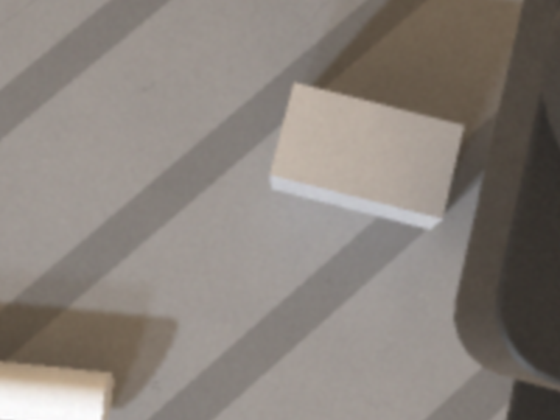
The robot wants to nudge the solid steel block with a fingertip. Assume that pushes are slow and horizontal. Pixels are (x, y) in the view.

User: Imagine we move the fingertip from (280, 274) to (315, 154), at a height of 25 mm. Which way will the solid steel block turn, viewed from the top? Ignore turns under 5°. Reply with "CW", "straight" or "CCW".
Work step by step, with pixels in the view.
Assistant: In the view, it goes mostly up.
The center of mass is at (364, 158). Projected to the push's height, it's at (366, 152).
The push's line passes left of the center of mass.
Pushing up, left of the center of mass, turns it clockwise.
Answer: CW
